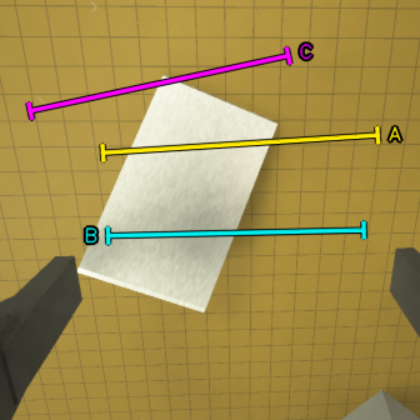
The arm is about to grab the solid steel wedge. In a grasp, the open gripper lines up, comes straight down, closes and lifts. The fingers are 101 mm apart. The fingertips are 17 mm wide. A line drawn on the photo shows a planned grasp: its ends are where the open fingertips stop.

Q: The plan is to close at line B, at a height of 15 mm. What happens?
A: A finger hits the solid steel wedge on the way in.
